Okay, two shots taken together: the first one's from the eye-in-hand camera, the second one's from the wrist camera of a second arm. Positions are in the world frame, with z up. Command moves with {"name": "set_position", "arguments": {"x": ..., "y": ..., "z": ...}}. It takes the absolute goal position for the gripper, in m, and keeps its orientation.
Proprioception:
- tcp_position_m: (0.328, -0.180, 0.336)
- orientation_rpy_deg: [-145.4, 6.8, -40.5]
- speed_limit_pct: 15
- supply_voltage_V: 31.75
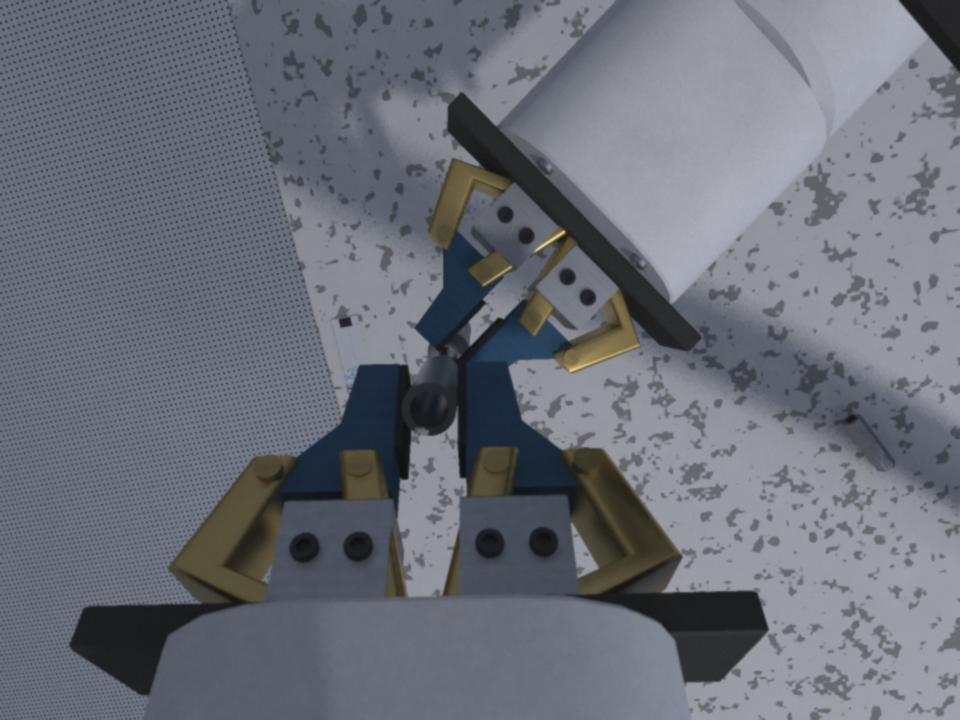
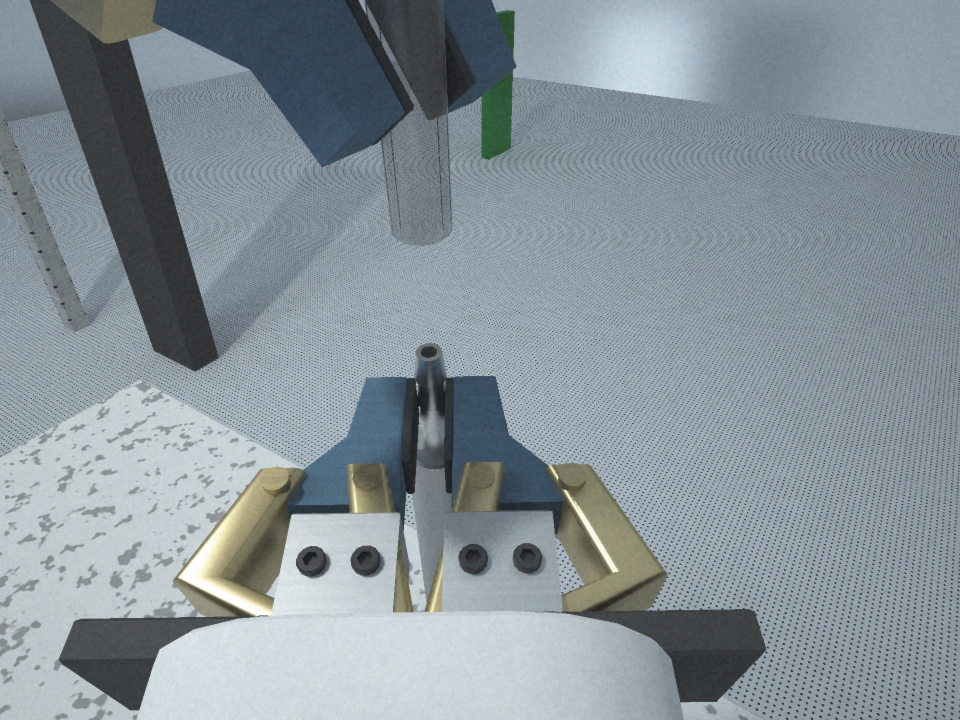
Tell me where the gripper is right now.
(0.328, -0.180, 0.336)

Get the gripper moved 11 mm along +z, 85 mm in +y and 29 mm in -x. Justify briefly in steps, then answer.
Now at (0.328, -0.180, 0.336)
Move by (-0.029, 0.085, 0.011)
x: 0.328 - 0.029 = 0.299
y: -0.180 + 0.085 = -0.095
z: 0.336 + 0.011 = 0.347
So: {"name": "set_position", "arguments": {"x": 0.299, "y": -0.095, "z": 0.347}}
